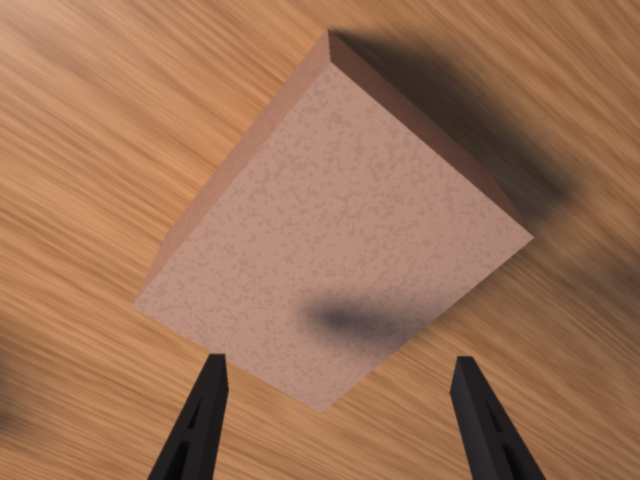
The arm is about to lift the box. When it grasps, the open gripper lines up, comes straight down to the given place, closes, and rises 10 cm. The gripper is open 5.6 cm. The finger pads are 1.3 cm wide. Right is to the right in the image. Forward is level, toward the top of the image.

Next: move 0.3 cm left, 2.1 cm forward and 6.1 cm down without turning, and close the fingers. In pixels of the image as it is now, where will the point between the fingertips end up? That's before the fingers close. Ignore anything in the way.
[324, 189]

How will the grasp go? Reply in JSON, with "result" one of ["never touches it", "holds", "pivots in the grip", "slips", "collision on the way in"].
{"result": "collision on the way in"}
